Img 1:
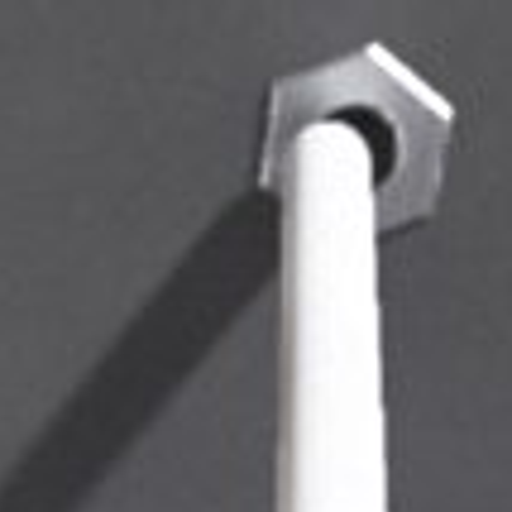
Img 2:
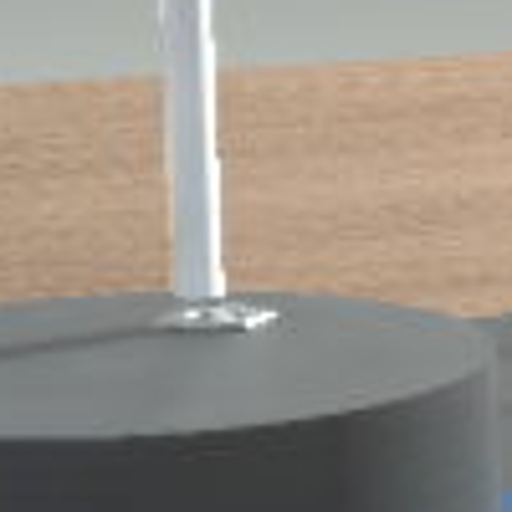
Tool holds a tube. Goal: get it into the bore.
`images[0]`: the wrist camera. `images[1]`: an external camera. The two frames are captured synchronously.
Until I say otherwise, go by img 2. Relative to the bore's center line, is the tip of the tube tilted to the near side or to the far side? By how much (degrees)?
Far side, 2°

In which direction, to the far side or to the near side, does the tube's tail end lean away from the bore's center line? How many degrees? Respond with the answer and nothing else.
Near side, 2°

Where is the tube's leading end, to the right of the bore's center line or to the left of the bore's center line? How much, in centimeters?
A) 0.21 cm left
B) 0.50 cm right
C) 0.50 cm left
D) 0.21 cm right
A
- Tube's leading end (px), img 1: [326, 166]
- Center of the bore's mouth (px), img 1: [355, 151]
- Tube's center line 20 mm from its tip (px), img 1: [327, 277]
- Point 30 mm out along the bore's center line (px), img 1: [354, 304]
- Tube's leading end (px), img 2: [197, 293]
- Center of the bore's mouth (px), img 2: [215, 314]
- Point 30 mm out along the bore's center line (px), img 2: [204, 72]
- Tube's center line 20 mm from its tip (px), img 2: [190, 133]
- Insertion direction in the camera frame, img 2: [0.04, 0.96, 0.27]
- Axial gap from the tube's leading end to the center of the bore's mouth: 0.27 cm
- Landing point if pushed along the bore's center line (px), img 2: [198, 315]
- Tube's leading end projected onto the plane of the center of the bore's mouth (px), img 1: [326, 154]
